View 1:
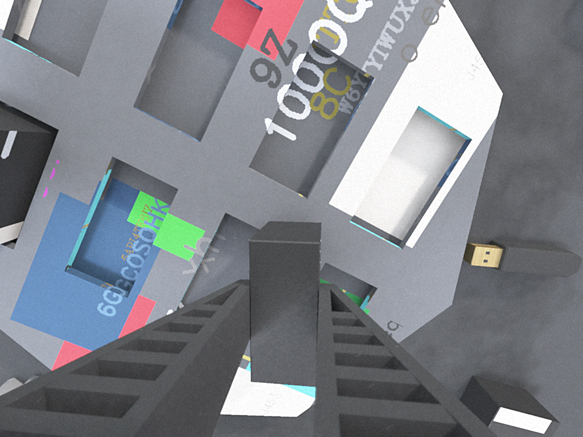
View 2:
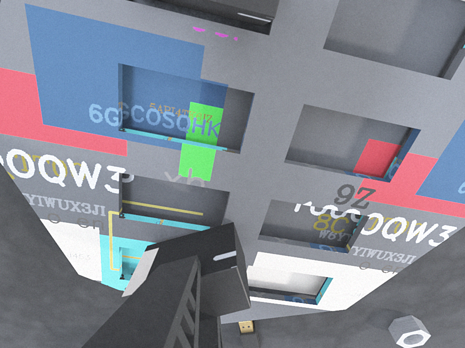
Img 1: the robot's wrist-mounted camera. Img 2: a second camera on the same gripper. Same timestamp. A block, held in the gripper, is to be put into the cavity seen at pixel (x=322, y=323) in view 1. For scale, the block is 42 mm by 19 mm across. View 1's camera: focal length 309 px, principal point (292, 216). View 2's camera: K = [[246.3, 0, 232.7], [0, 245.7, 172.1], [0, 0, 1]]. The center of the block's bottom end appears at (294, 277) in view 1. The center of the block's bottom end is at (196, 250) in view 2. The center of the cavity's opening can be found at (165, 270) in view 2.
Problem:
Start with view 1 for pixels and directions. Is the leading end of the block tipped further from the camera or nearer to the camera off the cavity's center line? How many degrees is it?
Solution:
Further, 6 degrees
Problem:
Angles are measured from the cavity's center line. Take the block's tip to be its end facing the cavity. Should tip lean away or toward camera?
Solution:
toward
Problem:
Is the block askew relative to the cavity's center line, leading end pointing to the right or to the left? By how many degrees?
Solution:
Right, 8 degrees
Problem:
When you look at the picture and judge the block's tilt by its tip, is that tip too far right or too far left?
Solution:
The tip is too far right.
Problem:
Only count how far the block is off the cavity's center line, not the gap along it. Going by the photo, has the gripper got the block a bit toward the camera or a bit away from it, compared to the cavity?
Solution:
A bit toward the camera, 24.0 mm.
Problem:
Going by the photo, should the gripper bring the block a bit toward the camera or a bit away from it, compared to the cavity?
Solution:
A bit away from the camera, 24.0 mm.
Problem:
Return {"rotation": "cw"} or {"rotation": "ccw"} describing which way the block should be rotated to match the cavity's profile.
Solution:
{"rotation": "cw"}
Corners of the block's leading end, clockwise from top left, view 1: (269, 220), (321, 222), (318, 331), (269, 327)
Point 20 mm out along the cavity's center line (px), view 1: (331, 357)
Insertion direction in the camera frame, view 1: [-0.06, -0.23, 0.97]
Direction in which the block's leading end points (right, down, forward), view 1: [0.10, -0.15, 0.98]
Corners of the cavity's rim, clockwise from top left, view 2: (119, 246), (213, 260), (206, 290), (119, 279)
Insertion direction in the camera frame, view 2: [-0.01, -0.47, 0.88]
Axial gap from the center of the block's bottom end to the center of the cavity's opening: 3.2 mm
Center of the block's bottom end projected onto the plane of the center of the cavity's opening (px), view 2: (197, 245)
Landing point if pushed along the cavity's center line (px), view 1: (293, 273)
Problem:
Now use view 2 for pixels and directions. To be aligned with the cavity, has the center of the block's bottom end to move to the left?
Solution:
Yes
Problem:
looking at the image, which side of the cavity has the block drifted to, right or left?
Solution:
right
